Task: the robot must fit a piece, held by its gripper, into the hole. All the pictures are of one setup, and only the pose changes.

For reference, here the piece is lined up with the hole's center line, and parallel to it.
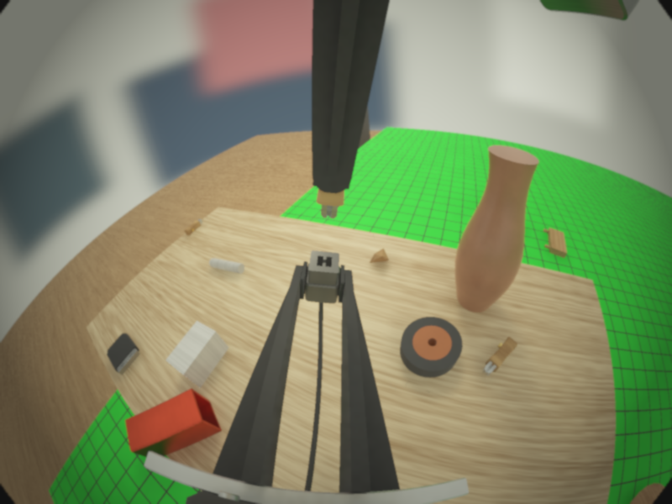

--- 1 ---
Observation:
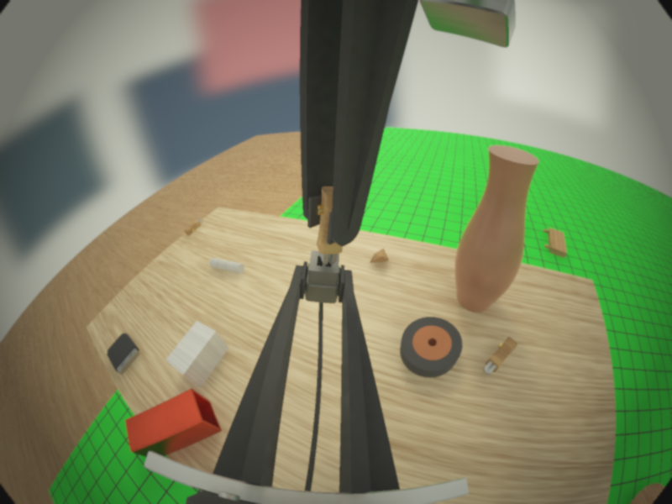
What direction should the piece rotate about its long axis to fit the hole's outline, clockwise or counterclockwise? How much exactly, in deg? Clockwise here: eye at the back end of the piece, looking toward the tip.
clockwise, 16.8 degrees

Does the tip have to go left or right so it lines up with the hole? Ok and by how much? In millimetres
left, 1.6 mm

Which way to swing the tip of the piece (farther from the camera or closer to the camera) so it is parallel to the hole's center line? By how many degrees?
farther, 7.9 degrees

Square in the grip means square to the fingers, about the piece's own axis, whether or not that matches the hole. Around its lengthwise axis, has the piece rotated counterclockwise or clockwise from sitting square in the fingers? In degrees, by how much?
clockwise, 26.3 degrees

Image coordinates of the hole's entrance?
[324, 261]

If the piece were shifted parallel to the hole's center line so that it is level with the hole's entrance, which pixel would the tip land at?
[327, 264]

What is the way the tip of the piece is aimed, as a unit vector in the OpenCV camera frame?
[-0.11, 0.83, 0.54]

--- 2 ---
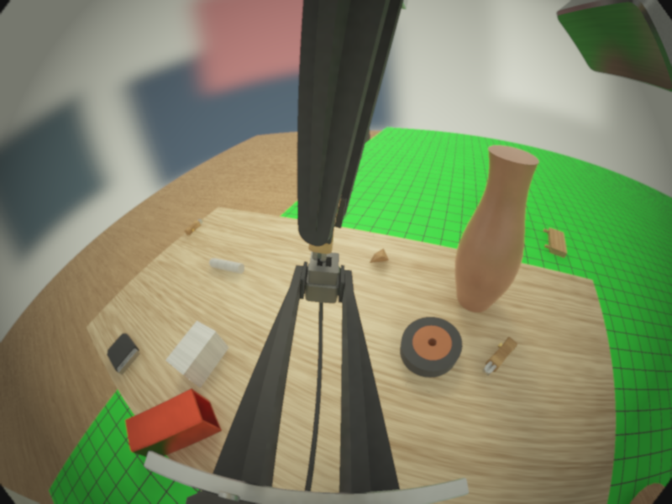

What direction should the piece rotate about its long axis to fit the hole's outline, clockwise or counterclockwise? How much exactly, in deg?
counterclockwise, 2.9 degrees

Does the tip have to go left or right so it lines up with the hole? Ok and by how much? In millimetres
right, 2.7 mm

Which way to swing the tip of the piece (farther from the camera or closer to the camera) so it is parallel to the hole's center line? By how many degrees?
closer, 0.6 degrees

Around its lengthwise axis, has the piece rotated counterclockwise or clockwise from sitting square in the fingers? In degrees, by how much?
counterclockwise, 16.6 degrees

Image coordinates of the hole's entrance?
[324, 261]

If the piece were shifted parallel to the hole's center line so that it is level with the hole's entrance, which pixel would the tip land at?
[319, 260]

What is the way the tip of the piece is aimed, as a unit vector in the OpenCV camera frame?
[-0.13, 0.74, 0.66]

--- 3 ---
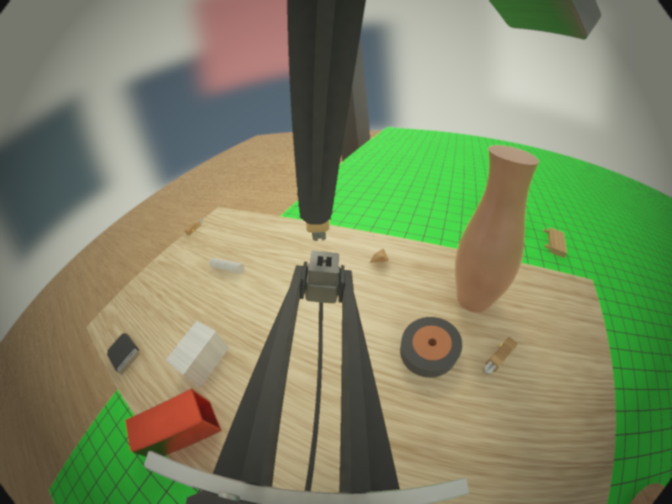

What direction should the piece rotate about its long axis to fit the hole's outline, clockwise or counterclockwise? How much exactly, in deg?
clockwise, 5.0 degrees

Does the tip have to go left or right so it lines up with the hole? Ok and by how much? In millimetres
right, 3.4 mm

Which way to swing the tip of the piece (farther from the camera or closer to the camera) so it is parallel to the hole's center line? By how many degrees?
closer, 2.5 degrees

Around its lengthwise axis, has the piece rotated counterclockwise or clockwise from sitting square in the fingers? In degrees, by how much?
clockwise, 0.2 degrees

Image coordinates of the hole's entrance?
[324, 261]

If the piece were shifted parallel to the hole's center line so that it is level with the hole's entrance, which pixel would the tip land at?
[318, 250]

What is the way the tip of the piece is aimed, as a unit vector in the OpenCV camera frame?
[0.06, 0.73, 0.68]

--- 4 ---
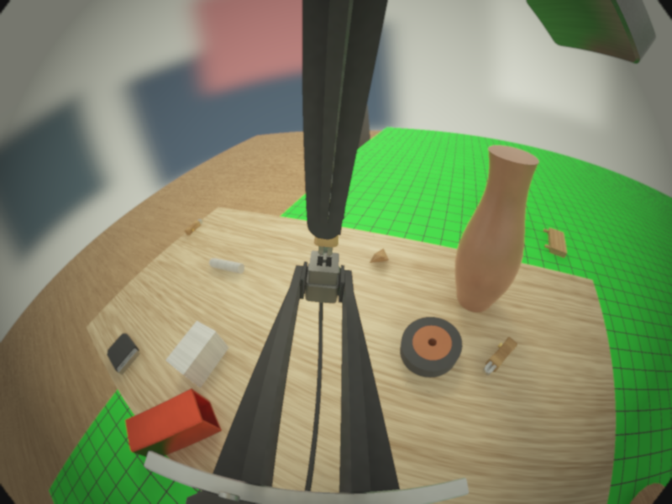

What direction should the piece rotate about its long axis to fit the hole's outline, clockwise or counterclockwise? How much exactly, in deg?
0.0 degrees

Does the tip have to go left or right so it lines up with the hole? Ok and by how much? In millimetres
0.0 mm

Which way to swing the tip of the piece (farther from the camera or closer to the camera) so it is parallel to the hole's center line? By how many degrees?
closer, 0.1 degrees

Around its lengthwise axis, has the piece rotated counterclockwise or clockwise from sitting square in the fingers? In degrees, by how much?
counterclockwise, 6.2 degrees

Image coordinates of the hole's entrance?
[324, 261]

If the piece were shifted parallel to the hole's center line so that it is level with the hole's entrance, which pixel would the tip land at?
[324, 261]

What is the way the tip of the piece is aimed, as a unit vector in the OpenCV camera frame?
[-0.09, 0.75, 0.65]

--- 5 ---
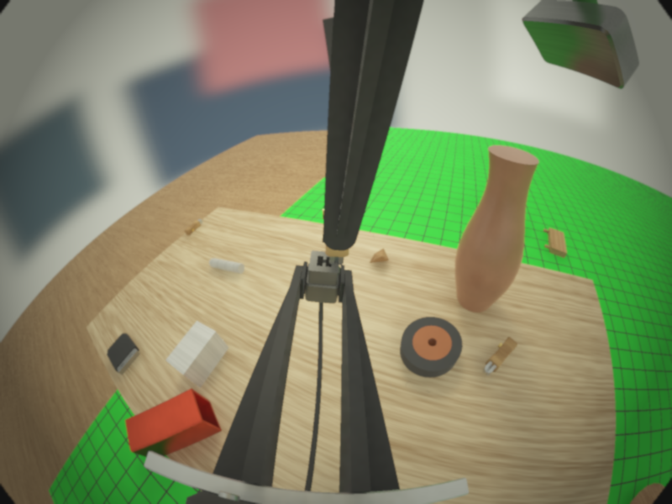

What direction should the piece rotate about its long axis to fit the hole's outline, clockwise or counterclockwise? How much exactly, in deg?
clockwise, 1.6 degrees

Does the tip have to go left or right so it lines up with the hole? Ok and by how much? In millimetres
left, 6.0 mm

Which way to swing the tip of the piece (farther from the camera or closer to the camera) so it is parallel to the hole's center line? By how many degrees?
0.0 degrees

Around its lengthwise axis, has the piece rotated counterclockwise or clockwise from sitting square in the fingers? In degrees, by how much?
0.0 degrees

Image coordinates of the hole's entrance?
[324, 261]

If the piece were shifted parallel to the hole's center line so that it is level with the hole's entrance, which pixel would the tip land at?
[336, 262]

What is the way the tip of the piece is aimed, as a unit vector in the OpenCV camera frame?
[-0.05, 0.76, 0.65]

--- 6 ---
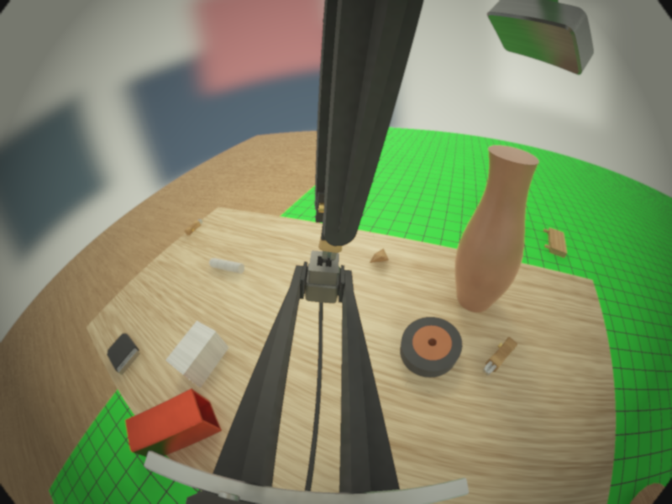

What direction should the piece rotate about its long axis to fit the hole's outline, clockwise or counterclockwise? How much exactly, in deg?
counterclockwise, 1.9 degrees

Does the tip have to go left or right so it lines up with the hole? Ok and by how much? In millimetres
left, 2.0 mm

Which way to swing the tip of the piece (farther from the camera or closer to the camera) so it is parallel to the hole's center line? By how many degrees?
farther, 0.4 degrees

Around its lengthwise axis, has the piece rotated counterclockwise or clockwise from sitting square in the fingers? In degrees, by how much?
clockwise, 18.2 degrees

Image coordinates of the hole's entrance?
[324, 261]

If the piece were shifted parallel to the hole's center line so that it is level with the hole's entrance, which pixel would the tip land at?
[328, 260]

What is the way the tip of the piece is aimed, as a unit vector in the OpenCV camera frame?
[-0.13, 0.75, 0.64]

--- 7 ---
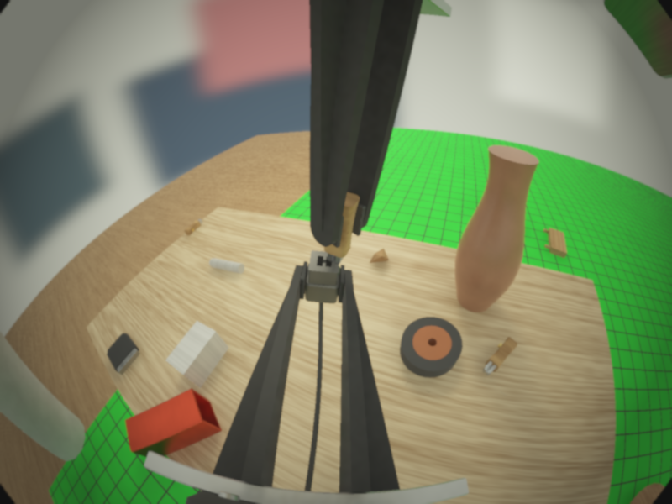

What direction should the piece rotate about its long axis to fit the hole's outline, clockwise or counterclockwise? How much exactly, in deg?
counterclockwise, 21.8 degrees

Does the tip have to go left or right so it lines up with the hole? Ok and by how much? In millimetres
left, 5.7 mm

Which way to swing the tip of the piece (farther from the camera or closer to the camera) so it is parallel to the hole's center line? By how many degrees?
closer, 2.2 degrees

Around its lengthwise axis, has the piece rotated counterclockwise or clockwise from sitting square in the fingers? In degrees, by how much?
counterclockwise, 22.6 degrees

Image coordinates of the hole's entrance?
[324, 261]

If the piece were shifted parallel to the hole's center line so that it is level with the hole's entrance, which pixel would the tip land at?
[335, 260]

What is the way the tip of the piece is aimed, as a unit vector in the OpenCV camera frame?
[-0.09, 0.73, 0.68]
